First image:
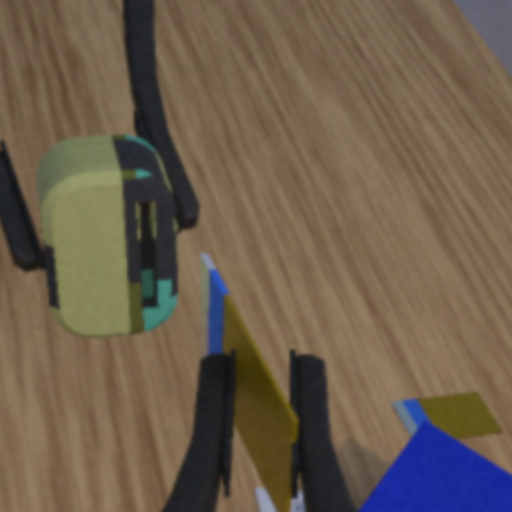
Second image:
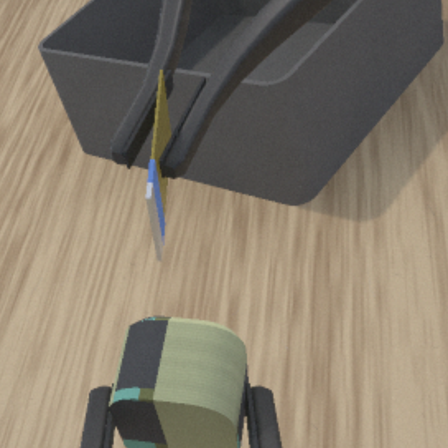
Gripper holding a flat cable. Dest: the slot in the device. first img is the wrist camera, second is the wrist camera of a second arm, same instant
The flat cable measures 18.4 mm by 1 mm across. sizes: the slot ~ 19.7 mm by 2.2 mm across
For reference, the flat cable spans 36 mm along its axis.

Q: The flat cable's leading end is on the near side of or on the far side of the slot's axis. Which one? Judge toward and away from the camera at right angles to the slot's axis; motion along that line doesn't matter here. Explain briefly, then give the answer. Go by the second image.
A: The second image: tip at (154, 231), slot at (160, 351)
The first image: tip at (203, 306), slot at (148, 257)
Let g be the gap along the axis, d the offset away from the second image's camera, and s the offset to the right in the second image
s ≈ -5.9 mm
In the second image it looks 22.6 mm out along the axis: 0.9 g - 0.43 d - 0.01 s = 22.6
In the first image it looks 8.9 mm out along the axis: 0.49 g + 0.87 d + 0.03 s = 8.9
Solving: g = 23.7 mm, d = -2.9 mm
=> near side
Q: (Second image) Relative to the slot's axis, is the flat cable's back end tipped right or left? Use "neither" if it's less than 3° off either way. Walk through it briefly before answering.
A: Tip at (154, 231)
30 mm back along its center line: (164, 123)
If it were straight, that would be at (179, 113)
The difference has a component of 13.7 px left
At about 4.72 px/mm, that's 13.7 / 4.72 = 2.9 mm
Its back end leans asin(2.9 / 30) = 6° that way, so its tip points right
=> left
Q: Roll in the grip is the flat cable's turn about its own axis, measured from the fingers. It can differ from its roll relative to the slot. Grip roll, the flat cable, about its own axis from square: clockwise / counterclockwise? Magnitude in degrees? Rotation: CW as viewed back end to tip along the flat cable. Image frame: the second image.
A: 2° clockwise
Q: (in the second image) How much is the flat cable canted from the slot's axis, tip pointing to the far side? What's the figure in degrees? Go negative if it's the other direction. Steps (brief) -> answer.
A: Tip at (154, 231)
30 mm back along its center line: (164, 123)
If it were straight, that would be at (179, 113)
The difference has a component of 11.2 px to the far side
At about 3.25 px/mm, that's 11.2 / 3.25 = 3.4 mm
Its back end leans asin(3.4 / 30) = 7° that way, so its tip points to the near side
=> -7
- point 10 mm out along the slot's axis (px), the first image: (156, 288)
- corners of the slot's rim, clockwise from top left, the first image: (138, 204), (152, 203), (156, 308), (143, 309)
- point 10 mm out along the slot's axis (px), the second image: (170, 305)
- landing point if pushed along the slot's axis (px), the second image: (130, 338)
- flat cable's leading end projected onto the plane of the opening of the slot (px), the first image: (177, 232)
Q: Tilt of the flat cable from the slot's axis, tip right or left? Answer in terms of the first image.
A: left
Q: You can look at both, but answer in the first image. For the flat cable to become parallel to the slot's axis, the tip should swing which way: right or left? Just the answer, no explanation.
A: right
